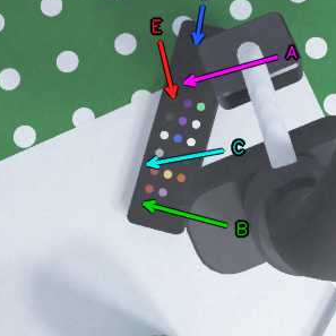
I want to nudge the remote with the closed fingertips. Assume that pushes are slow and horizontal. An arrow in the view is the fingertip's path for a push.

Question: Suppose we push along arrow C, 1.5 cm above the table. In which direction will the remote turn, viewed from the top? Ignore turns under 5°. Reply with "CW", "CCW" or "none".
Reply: CW
